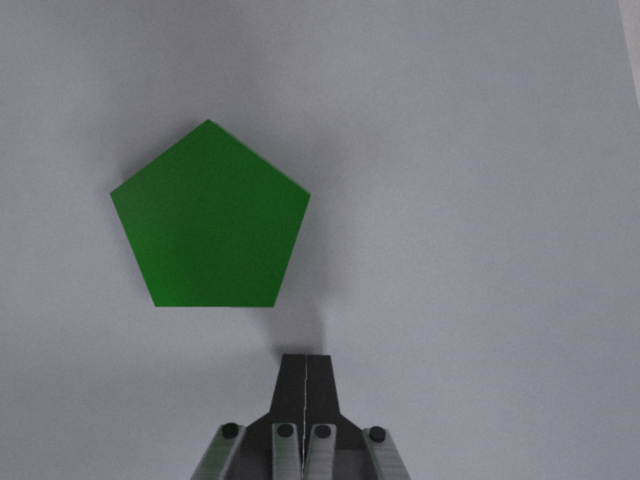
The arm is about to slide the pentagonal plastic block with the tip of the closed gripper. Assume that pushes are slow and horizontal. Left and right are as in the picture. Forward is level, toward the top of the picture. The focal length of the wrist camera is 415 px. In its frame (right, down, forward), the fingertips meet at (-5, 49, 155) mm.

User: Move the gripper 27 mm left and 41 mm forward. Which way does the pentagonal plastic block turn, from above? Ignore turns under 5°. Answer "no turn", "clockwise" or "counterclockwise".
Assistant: no turn

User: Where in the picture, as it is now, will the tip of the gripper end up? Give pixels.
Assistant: (230, 266)
